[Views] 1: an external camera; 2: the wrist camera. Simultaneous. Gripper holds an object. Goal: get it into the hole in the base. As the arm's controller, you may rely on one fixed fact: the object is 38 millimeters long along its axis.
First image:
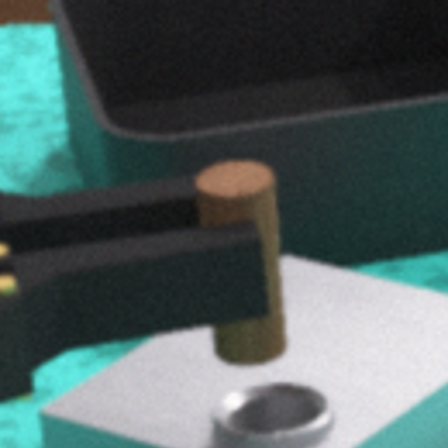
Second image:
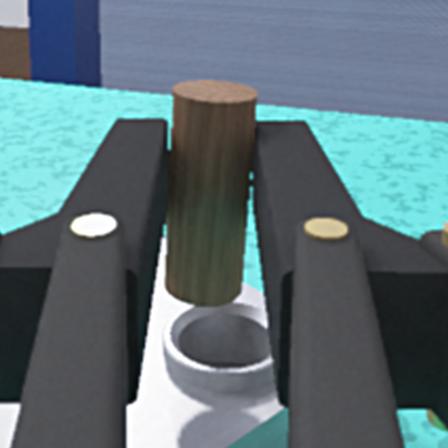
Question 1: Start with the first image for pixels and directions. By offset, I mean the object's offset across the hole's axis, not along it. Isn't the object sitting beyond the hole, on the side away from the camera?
Yes
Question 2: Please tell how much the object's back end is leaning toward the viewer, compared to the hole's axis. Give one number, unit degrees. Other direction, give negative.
+3
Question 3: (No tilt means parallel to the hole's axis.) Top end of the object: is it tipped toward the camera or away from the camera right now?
toward
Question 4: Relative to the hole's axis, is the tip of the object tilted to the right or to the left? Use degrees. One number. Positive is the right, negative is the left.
-1
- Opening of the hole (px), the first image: [273, 408]
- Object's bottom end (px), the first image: [250, 348]
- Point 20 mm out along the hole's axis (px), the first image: [263, 318]
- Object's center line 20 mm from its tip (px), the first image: [242, 259]
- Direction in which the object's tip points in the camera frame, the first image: [0.04, 0.82, 0.56]
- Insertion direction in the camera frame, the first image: [0.06, 0.85, 0.52]
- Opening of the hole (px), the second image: [225, 332]
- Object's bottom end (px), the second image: [203, 285]
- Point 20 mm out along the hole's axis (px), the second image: [227, 238]
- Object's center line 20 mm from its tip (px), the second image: [209, 185]
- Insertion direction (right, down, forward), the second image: [-0.01, 0.97, 0.23]
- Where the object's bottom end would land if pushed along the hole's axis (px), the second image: [202, 340]
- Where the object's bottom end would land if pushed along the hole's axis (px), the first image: [256, 400]
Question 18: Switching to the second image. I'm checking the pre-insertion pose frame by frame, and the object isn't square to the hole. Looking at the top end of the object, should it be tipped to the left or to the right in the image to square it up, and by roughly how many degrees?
To the left, about 3°
